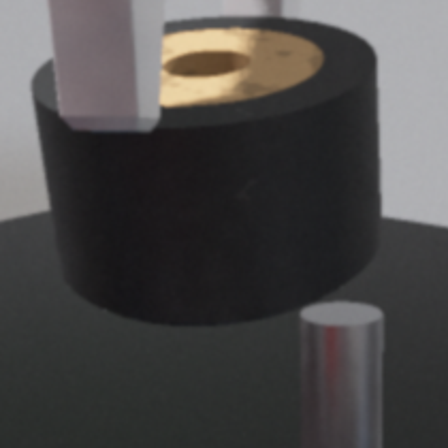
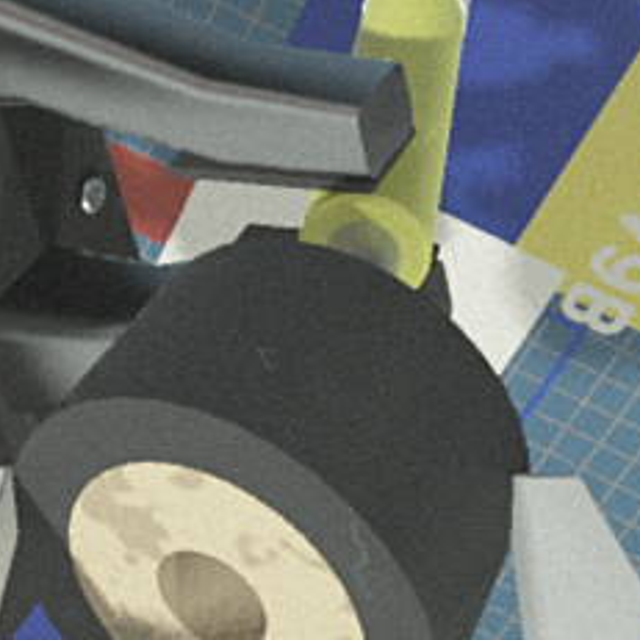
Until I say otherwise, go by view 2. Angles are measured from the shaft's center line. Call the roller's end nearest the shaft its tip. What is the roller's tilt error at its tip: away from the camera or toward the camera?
The tip is off by 3.6° toward the camera.

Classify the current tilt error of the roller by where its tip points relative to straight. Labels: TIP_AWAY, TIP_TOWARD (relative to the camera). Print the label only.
TIP_TOWARD

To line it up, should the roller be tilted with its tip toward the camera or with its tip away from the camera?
Tilt it 3.6° with its tip away from the camera.

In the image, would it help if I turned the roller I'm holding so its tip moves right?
No

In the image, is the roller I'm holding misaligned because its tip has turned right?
Yes

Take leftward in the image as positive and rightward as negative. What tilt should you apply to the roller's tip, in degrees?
15.7°

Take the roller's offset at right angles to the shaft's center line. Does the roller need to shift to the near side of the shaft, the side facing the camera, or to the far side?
far

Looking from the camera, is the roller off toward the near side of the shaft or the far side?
Near side

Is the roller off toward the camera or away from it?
toward
